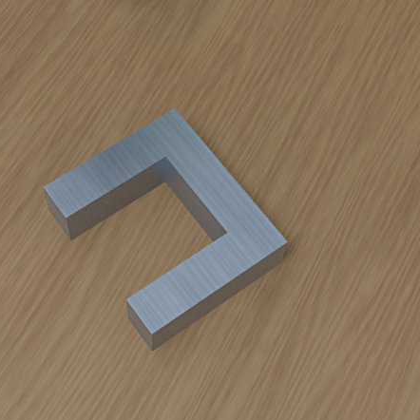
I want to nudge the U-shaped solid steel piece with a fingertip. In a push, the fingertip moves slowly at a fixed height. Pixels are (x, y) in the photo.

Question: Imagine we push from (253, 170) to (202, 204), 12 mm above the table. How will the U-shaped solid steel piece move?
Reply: It slides along with almost no turn.
